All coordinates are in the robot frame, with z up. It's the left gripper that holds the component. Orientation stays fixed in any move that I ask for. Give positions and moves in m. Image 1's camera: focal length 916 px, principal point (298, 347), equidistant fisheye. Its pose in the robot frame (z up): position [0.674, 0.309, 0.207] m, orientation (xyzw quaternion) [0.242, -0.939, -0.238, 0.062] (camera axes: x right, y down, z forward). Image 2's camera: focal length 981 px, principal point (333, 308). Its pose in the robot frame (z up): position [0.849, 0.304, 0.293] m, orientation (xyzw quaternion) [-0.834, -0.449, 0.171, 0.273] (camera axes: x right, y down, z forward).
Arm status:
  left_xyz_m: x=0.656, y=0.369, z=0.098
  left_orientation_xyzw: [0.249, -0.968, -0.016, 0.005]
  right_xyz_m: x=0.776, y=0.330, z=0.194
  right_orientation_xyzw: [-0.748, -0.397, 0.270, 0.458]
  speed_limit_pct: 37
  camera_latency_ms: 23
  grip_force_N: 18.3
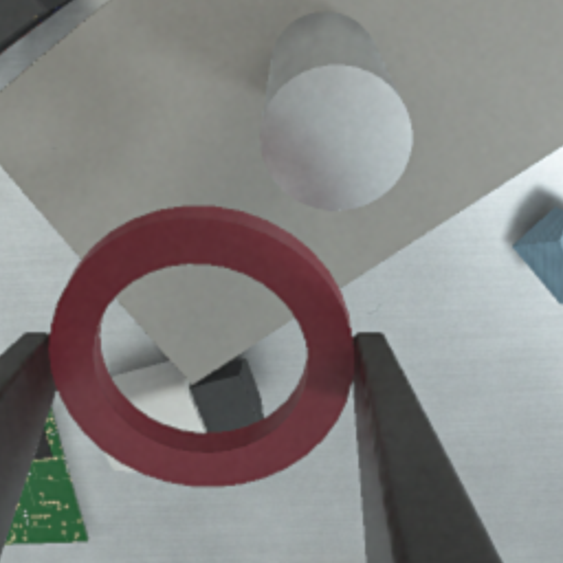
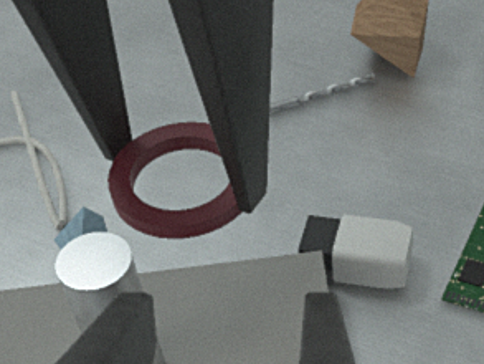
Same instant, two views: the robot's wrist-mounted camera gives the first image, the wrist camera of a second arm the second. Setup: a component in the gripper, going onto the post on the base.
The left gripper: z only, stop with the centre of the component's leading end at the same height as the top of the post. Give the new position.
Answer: x=0.656, y=0.369, z=0.081
